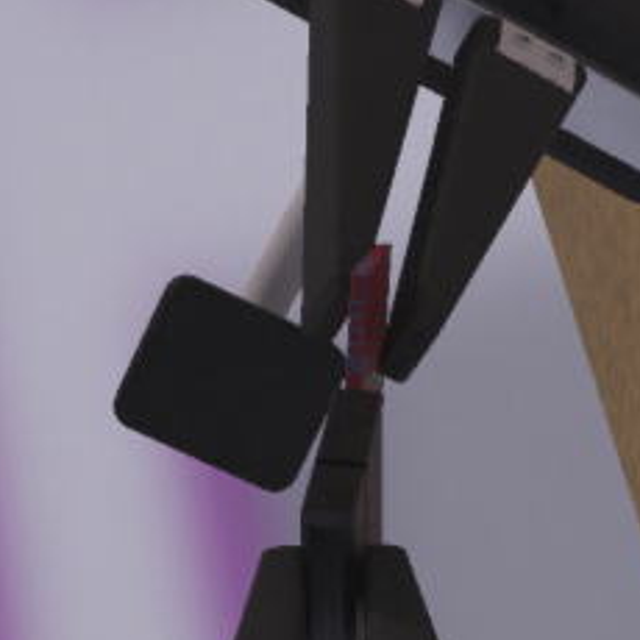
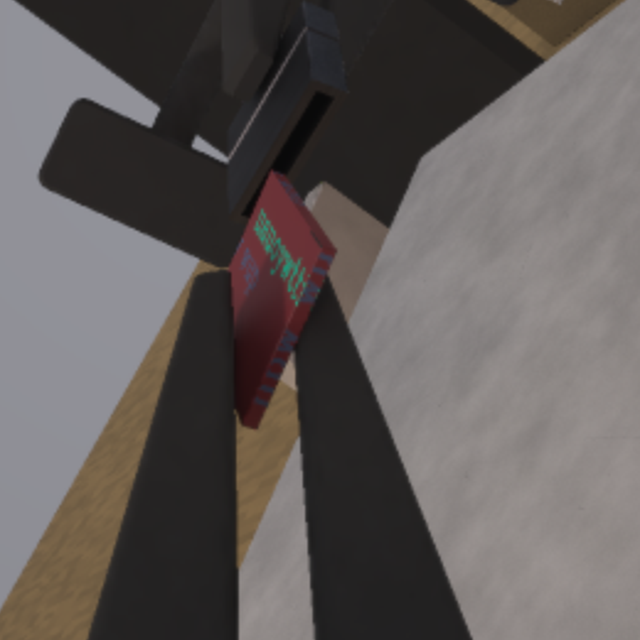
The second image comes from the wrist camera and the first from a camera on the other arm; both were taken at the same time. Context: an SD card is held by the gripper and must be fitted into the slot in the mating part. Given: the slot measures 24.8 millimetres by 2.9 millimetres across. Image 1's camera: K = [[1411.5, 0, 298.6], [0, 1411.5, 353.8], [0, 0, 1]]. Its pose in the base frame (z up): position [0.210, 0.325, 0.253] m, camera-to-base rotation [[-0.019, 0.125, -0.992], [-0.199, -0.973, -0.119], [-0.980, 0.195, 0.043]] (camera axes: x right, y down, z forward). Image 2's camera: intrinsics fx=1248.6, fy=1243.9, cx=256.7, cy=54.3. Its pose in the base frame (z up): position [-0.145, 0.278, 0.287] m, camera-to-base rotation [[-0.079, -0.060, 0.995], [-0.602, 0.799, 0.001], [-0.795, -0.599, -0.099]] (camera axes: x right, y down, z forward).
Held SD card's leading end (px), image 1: (354, 366)
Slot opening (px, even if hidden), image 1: (359, 480)
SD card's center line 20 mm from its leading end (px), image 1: (371, 337)
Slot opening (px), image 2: (286, 158)
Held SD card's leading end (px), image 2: (244, 248)
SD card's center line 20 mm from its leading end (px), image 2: (270, 301)
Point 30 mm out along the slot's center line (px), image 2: (297, 298)
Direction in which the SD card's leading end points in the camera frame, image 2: [-0.17, -0.19, 0.97]
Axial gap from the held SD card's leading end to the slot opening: 10.6 mm
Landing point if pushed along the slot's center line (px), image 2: (243, 202)
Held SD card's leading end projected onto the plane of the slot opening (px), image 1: (341, 414)
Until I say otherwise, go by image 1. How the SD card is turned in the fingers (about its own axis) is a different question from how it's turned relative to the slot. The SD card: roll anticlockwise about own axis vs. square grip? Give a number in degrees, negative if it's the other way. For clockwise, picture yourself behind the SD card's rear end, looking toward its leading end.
-26
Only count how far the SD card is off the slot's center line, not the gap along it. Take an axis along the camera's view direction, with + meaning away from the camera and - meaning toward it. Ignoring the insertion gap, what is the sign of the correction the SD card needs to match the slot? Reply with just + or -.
+
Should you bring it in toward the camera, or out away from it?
Out away from it
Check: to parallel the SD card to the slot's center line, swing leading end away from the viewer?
Yes
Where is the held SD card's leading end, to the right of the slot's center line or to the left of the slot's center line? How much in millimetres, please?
4.2 mm left
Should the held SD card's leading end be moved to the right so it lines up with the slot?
Yes
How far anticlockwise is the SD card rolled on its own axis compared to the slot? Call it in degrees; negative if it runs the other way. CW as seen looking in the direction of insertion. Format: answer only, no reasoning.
0
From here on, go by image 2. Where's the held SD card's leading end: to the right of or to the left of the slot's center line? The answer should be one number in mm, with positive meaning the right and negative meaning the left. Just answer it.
-6.7
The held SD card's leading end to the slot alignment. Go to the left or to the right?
Right
